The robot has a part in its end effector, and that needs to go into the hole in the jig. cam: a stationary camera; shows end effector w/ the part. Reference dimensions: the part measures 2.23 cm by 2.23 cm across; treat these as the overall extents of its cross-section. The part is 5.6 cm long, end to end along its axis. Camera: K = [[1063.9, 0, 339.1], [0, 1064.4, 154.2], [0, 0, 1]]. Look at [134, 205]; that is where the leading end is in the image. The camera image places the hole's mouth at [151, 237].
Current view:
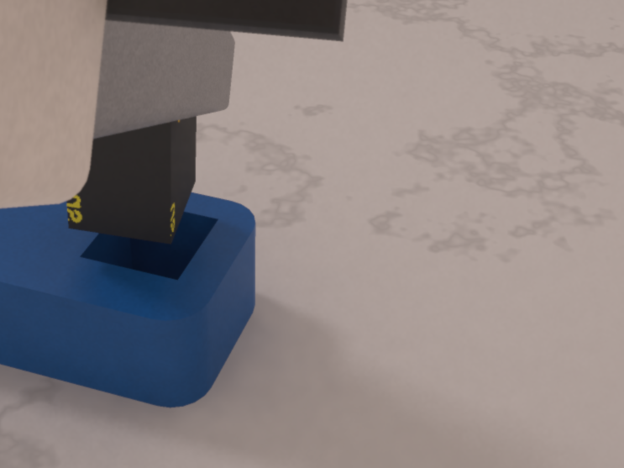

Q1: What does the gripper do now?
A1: Tilt the part's tail end 2 degrees left and 3 degrees to the far side, pivoting on its leading end. Turn it 10 degrees clockwise, as seen from its tail end. Move the part 3 mm right and 2 mm to the near side. Then slide it straight in.
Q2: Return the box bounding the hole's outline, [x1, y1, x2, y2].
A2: [79, 198, 218, 280]
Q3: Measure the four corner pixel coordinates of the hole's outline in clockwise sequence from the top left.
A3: [127, 198], [218, 219], [177, 280], [79, 256]
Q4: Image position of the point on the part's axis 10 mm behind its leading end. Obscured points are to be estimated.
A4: [133, 168]
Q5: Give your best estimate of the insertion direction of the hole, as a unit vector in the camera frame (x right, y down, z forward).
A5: [-0.05, 0.84, 0.55]
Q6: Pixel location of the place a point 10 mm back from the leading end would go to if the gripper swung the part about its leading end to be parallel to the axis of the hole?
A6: [131, 167]
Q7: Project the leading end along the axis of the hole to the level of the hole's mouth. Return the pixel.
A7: [136, 233]
